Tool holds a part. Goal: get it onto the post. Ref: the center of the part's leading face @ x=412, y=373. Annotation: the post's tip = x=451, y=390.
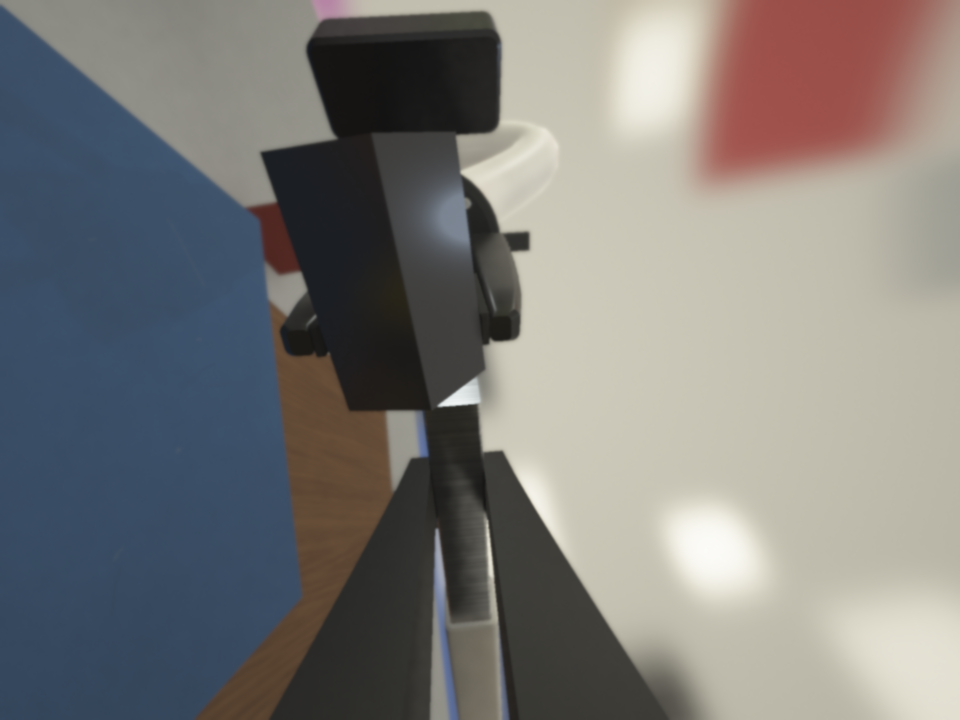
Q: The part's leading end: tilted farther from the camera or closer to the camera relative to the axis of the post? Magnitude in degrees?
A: farther, 1.6°
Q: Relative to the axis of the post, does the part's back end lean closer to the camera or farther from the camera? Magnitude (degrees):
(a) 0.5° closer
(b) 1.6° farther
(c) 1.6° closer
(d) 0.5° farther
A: c
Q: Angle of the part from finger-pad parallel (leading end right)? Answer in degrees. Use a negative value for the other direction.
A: 4.3
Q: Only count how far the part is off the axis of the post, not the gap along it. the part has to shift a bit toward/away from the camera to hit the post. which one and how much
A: away, 5.9 mm
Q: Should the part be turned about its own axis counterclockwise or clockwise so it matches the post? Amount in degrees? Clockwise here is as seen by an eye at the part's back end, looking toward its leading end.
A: counterclockwise, 12.5°
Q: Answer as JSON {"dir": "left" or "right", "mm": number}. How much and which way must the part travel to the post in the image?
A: {"dir": "right", "mm": 7.6}
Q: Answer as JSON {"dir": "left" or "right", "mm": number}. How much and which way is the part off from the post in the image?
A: {"dir": "left", "mm": 7.6}
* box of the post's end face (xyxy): [420, 375, 480, 407]
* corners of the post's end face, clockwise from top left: x=424, y=379, x=476, y=375, x=480, y=403, x=420, y=407
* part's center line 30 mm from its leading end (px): x=375, y=214
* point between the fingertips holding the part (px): x=401, y=336
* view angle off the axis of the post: 59.8°
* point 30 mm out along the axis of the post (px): x=438, y=256
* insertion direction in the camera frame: [0.05, 0.91, 0.41]
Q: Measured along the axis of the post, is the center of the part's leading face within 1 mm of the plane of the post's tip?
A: no
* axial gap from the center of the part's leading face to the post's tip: 8.5 mm
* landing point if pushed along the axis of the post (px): x=417, y=408
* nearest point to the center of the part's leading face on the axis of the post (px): x=447, y=356
